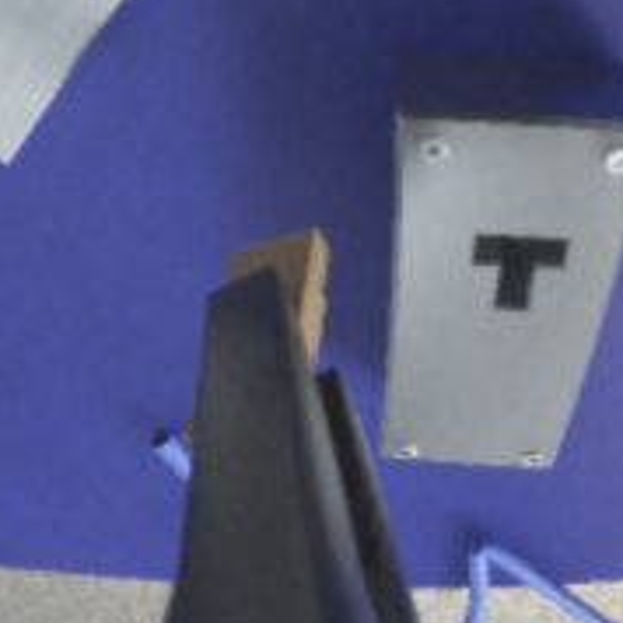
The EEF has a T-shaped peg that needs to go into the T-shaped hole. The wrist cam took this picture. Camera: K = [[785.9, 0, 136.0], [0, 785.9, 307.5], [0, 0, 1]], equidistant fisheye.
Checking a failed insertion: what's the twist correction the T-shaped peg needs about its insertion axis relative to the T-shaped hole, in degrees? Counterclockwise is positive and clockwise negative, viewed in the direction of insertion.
-22.1°

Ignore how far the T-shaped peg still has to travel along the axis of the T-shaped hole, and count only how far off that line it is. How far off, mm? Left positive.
38.2 mm
